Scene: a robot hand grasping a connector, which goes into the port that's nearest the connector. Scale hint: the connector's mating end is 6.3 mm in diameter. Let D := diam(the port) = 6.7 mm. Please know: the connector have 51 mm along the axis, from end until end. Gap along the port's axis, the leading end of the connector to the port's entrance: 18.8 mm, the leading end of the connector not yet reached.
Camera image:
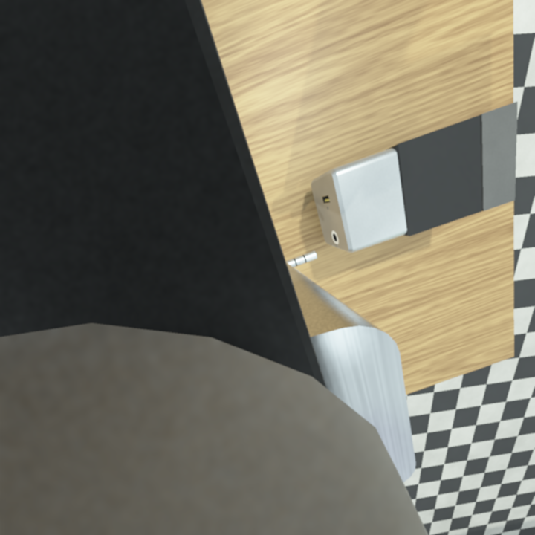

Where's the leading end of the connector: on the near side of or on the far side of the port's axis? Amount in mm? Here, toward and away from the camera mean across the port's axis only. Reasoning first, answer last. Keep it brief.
Leading end at (316, 254), port at (335, 237)
Gap along the axis ≈ 18.8 mm
Pushed straight in, it lands at (339, 246)
Its miss has a component of 1.7 px to the near side
Scale that way ≈ 0.48 px/mm
Offset = 1.7 / 0.48 = 3.5 mm
=> 3.5 mm to the near side
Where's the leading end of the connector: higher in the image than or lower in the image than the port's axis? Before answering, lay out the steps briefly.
Leading end at (316, 254), port at (335, 237)
Gap along the axis ≈ 18.8 mm
Pushed straight in, it lands at (339, 246)
Its miss has a component of 9.9 px toward the bottom of the picture
Scale that way ≈ 1.32 px/mm
Offset = 9.9 / 1.32 = 7.5 mm
=> lower
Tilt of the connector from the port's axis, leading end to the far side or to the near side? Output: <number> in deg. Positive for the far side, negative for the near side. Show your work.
If it were straight, the connector would be seen about 77° from end-on
It's seen about 74° from end-on
Its back end leans 77 - 74 = 3° to the near side, so its leading end points to the far side
=> 3
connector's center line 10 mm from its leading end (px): (303, 259)
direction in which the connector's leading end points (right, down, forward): [0.94, -0.34, 0.03]
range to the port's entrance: 16.0 cm
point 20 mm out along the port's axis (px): (310, 246)
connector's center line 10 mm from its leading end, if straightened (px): (303, 259)
